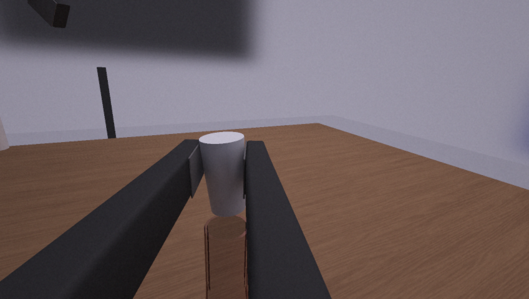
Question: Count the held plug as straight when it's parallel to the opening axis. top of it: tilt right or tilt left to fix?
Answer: right
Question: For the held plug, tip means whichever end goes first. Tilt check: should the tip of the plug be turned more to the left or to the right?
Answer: left
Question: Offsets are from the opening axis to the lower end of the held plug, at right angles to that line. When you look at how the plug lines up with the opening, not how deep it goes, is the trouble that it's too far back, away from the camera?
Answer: Yes
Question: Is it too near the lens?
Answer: No
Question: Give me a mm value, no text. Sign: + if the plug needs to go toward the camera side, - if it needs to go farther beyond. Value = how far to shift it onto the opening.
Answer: 5
